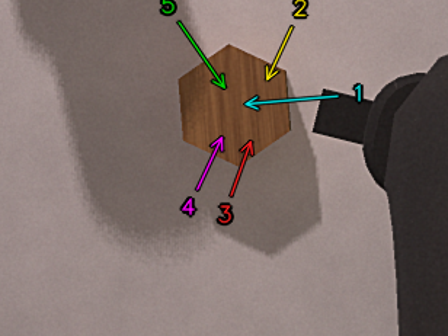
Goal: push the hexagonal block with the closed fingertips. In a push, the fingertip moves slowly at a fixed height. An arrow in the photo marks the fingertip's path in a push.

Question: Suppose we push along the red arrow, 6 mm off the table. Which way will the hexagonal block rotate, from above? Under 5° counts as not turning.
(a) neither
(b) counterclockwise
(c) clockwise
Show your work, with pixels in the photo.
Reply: The push goes from (231, 195) to (250, 141).
In the photo, it goes mostly up.
The center of mass is at (235, 104).
The push's line passes right of the center of mass.
Pushing up, right of the center of mass, turns it counterclockwise.
Answer: b
